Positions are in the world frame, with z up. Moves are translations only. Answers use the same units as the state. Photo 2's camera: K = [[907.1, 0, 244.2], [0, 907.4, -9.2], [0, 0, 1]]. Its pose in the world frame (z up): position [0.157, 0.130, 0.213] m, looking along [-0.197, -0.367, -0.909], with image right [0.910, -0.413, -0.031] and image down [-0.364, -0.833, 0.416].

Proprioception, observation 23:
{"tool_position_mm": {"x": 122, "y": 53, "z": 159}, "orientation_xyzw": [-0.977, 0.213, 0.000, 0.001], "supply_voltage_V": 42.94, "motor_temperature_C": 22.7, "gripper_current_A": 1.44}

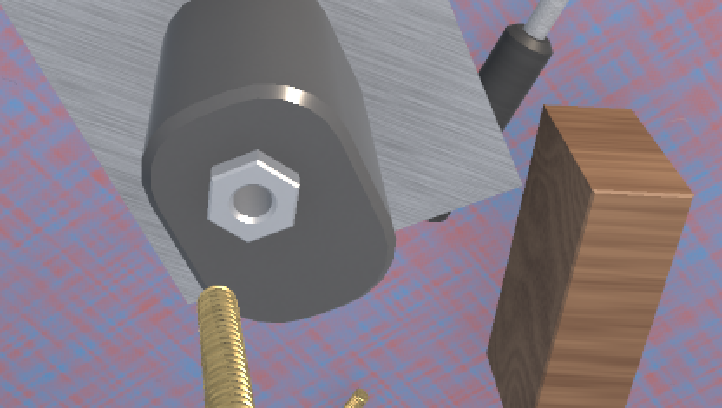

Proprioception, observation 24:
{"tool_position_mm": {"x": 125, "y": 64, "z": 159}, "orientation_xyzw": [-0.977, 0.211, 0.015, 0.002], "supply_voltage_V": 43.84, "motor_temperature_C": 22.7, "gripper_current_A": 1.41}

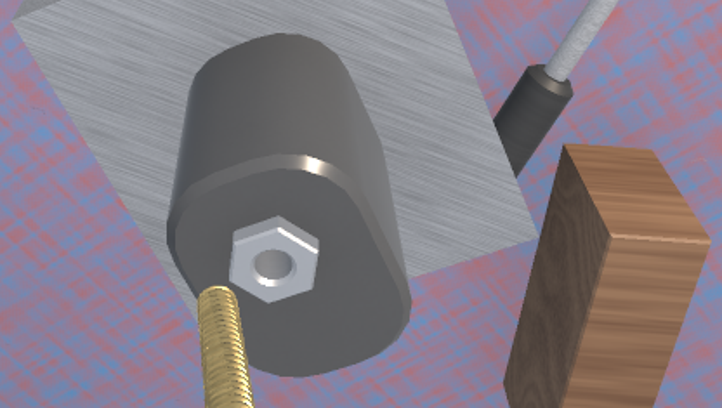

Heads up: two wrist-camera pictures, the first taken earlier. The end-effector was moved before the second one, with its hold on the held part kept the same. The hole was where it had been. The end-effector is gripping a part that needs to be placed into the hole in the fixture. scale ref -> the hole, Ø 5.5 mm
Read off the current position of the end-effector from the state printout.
{"x": 125, "y": 64, "z": 159}
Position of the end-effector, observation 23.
{"x": 122, "y": 53, "z": 159}
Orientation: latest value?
[-0.977, 0.211, 0.015, 0.002]
